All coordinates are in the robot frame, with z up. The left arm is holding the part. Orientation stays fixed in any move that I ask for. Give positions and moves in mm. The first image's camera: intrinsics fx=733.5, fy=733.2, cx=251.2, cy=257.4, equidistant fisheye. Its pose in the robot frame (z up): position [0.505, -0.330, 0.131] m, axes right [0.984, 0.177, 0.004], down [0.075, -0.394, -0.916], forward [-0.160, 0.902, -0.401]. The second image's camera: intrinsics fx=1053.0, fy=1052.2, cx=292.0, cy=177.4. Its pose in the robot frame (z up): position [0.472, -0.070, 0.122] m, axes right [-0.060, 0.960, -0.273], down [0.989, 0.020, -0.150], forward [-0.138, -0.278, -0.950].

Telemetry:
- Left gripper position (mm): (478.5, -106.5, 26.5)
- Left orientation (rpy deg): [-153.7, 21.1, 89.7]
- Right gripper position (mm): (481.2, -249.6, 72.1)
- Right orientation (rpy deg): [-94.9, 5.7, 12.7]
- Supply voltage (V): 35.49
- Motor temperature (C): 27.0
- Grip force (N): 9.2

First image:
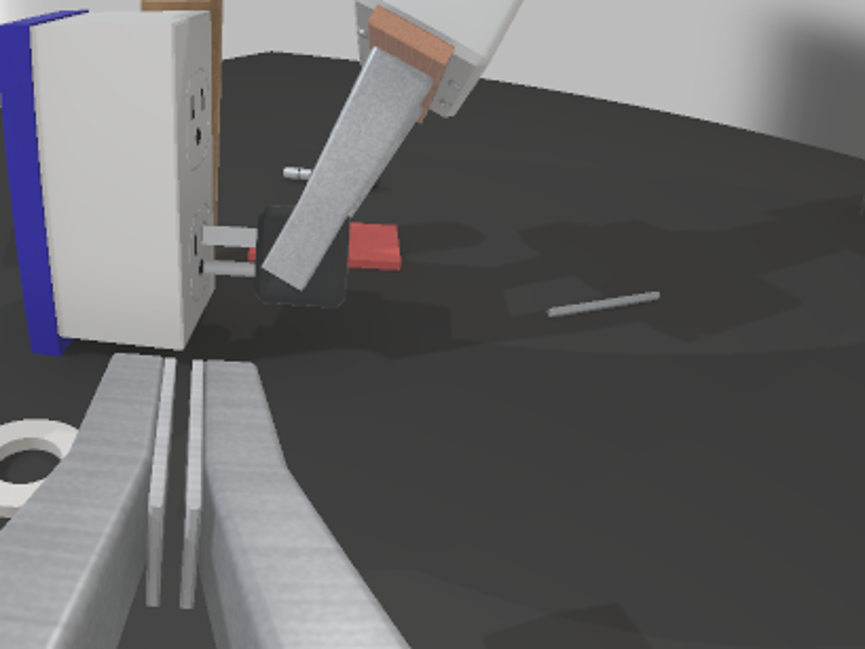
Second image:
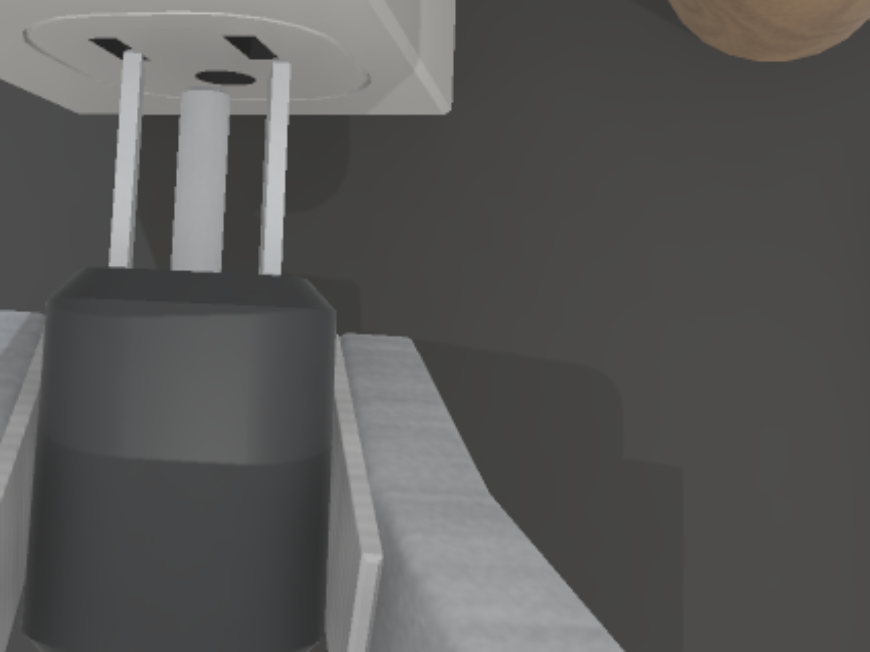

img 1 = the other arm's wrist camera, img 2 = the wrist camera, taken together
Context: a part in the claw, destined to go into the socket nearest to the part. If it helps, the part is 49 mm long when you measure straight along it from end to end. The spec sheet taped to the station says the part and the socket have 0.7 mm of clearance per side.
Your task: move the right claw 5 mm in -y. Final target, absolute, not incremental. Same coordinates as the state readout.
(481.2, -254.6, 72.1)
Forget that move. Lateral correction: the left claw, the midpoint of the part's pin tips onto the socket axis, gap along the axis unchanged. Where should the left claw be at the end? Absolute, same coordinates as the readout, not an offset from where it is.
(478.5, -107.1, 25.7)
